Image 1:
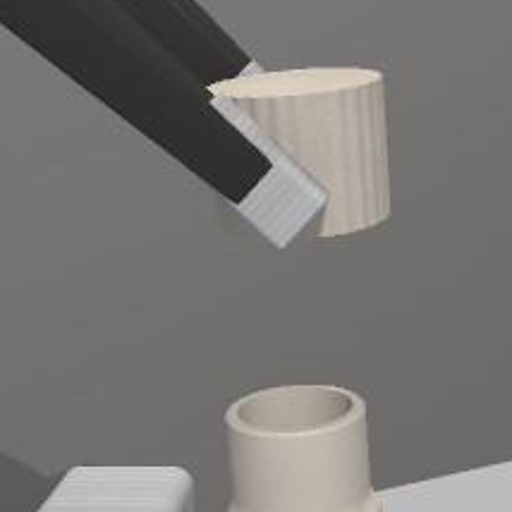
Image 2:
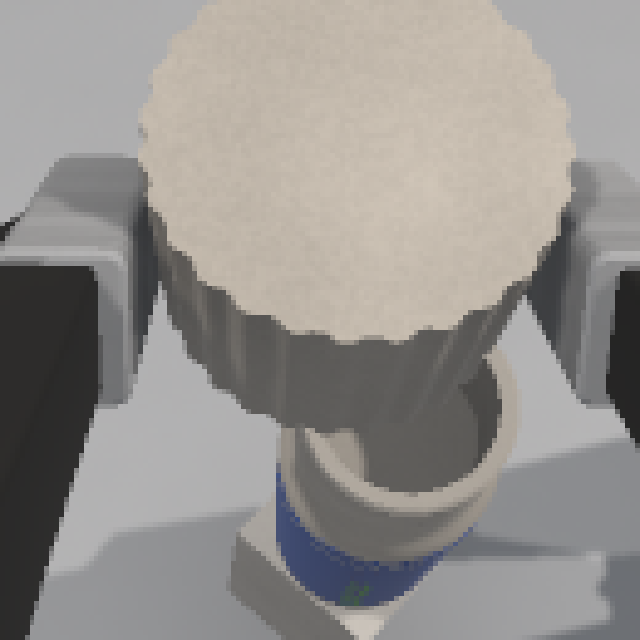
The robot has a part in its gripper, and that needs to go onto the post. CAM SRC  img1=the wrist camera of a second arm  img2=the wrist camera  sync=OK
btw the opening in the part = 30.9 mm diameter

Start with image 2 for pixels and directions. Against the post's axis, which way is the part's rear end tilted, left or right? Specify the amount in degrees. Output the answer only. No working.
0.6 degrees right
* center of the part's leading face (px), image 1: (304, 218)
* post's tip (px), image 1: (294, 408)
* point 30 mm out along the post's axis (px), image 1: (283, 272)
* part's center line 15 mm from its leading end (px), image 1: (298, 146)
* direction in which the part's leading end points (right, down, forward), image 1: [0.08, 0.91, 0.41]
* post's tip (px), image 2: (410, 403)
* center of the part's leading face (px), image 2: (337, 264)
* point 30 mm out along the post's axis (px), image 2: (441, 326)
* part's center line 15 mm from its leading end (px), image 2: (348, 201)
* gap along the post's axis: 38.4 mm
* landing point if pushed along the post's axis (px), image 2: (321, 376)
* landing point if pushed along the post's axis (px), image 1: (317, 388)
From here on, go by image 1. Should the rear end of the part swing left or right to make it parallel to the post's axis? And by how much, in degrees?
0.3 degrees right
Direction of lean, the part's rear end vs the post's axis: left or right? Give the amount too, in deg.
0.3 degrees left
